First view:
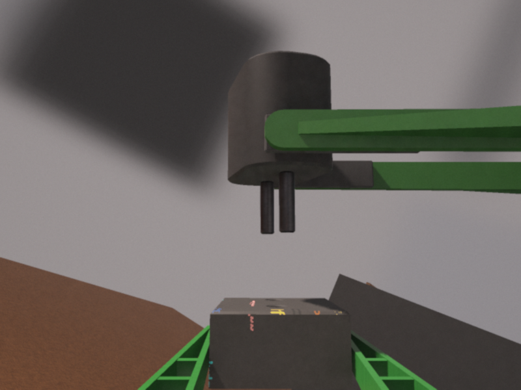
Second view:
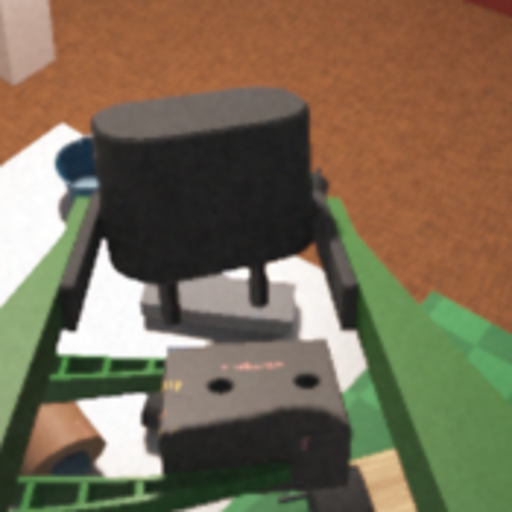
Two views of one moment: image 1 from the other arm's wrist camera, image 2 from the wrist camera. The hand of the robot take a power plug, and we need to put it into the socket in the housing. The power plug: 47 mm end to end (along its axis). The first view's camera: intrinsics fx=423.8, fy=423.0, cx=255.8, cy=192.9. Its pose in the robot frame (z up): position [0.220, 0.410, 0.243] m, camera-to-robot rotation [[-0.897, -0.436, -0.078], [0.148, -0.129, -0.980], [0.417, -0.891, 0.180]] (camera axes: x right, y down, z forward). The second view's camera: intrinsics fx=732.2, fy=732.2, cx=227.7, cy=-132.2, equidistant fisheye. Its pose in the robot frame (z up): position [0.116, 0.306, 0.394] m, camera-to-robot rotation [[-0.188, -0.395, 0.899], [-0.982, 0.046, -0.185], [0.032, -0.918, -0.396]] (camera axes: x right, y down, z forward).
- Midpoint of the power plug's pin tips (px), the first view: [276, 233]
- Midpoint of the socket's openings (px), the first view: [275, 302]
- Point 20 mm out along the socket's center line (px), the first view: [275, 237]
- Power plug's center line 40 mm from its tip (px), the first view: [275, 101]
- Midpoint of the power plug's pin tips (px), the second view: [216, 313]
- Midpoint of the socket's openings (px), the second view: [264, 383]
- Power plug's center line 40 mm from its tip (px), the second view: [202, 142]
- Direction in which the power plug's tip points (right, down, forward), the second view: [0.06, 1.00, -0.02]
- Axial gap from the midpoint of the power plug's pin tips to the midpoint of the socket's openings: 20.7 mm
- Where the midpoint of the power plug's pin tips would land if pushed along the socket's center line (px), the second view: [219, 386]
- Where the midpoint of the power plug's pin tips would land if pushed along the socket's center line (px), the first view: [277, 306]
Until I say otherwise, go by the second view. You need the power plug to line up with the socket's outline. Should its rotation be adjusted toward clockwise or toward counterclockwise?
It should be adjusted toward clockwise.
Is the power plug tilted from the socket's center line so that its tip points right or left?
Right
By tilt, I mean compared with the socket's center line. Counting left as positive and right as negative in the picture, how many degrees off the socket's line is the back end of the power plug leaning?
2°
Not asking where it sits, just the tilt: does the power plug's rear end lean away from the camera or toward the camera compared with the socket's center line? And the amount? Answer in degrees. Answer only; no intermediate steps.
0 deg
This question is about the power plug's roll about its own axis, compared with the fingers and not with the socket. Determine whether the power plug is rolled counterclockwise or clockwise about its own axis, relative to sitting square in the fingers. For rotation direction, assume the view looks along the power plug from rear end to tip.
Counterclockwise
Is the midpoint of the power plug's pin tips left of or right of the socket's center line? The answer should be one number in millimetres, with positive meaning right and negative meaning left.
-9.7
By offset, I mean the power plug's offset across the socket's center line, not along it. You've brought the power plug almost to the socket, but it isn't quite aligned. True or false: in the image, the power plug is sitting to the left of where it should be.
True
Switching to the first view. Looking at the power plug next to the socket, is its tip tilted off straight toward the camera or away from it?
Its tip is tilted off away from the camera.
